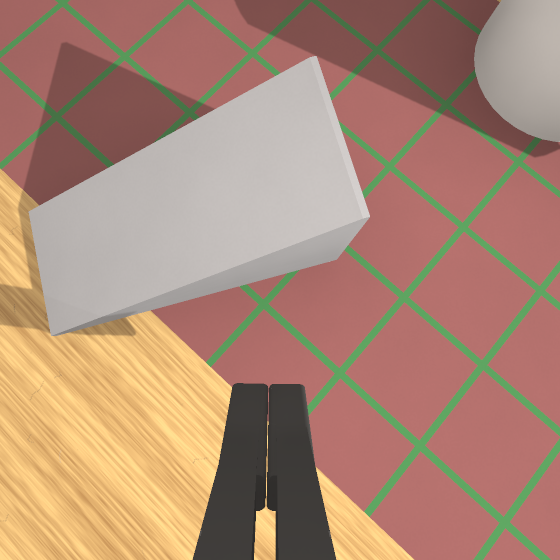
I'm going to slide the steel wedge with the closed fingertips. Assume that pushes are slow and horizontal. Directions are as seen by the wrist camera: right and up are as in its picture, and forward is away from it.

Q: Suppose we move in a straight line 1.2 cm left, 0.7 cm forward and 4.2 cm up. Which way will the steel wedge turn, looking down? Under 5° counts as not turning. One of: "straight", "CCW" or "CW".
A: straight

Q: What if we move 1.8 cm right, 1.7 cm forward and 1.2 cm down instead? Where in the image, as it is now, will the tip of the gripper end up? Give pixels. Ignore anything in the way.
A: (325, 420)

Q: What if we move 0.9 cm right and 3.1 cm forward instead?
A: (295, 371)

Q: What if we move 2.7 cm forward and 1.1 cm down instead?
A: (270, 406)
